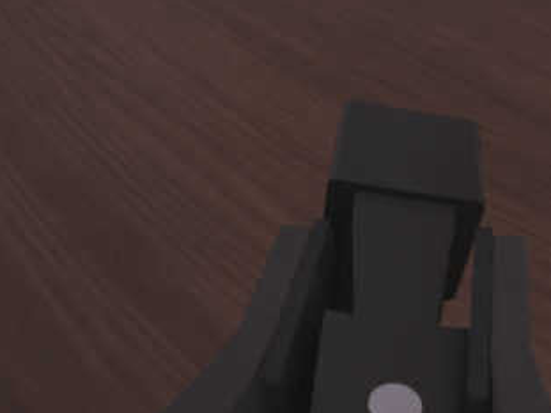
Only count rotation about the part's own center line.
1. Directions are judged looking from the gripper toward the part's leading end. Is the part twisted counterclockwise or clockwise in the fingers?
Clockwise
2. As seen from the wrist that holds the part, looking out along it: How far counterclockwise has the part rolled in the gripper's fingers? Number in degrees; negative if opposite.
-13
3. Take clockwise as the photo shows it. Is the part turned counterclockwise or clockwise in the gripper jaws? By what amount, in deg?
13 degrees clockwise
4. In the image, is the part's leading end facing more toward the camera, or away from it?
Away
